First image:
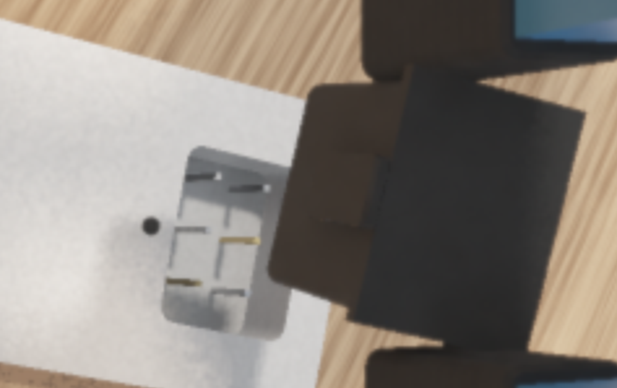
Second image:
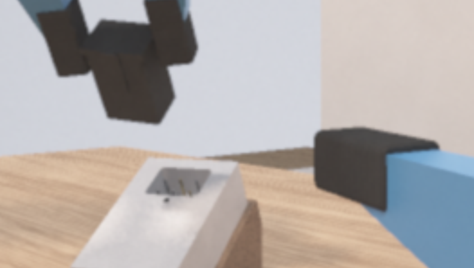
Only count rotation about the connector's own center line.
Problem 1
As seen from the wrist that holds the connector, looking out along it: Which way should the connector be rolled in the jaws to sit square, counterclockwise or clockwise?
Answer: Counterclockwise

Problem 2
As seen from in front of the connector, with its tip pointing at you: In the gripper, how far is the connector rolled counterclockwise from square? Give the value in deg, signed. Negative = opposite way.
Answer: 14

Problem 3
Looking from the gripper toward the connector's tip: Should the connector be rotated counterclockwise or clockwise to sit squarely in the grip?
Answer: Counterclockwise

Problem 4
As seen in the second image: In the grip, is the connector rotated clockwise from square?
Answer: Yes
